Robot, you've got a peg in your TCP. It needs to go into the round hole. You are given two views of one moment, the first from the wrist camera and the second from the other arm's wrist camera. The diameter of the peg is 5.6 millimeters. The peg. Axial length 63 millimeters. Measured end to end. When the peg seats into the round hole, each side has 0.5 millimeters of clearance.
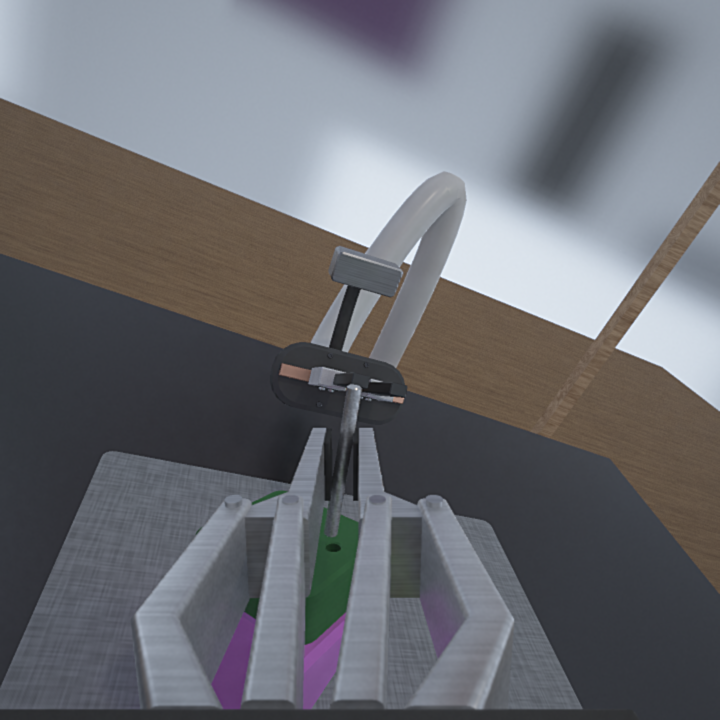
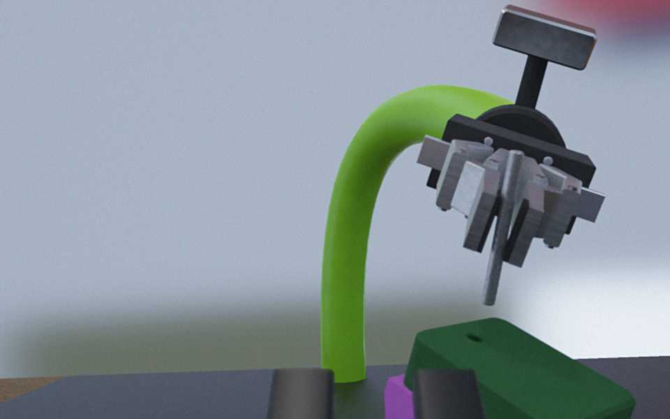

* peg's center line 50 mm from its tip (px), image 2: (510, 183)
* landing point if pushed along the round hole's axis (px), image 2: (479, 329)
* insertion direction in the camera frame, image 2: [-0.22, 0.94, 0.26]
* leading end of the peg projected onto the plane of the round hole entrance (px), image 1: (328, 559)
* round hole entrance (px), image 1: (333, 546)
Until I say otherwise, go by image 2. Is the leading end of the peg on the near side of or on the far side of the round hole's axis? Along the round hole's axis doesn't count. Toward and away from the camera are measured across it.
far side
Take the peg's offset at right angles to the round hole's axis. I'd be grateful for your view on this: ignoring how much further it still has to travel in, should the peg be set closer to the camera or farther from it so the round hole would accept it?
closer
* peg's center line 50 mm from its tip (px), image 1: (349, 417)
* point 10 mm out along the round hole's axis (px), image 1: (334, 525)
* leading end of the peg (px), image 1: (330, 534)
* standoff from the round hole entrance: 11.6 mm
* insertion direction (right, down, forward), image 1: [-0.06, 0.98, 0.20]
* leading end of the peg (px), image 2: (487, 303)
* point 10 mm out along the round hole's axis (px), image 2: (482, 314)
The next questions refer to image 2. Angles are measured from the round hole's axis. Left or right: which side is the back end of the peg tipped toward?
Left
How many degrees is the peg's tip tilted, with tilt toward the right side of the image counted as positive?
6°
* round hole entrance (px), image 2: (475, 337)
